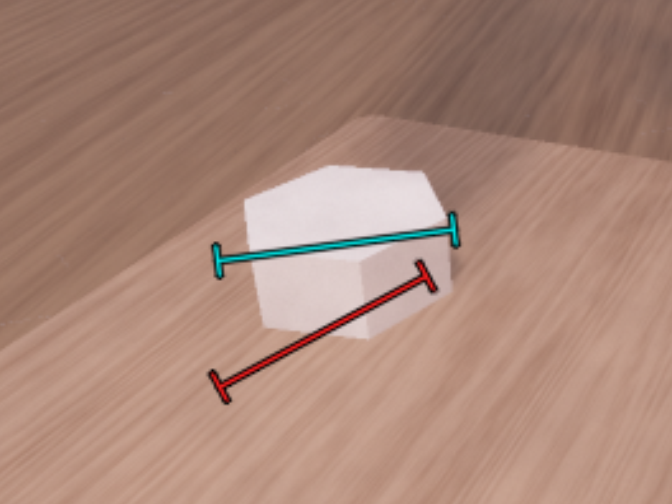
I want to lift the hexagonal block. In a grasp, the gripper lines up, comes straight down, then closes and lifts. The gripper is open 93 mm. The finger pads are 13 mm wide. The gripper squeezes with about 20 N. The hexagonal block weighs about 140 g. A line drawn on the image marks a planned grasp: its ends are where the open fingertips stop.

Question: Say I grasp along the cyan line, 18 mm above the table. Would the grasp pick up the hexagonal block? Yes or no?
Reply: Yes
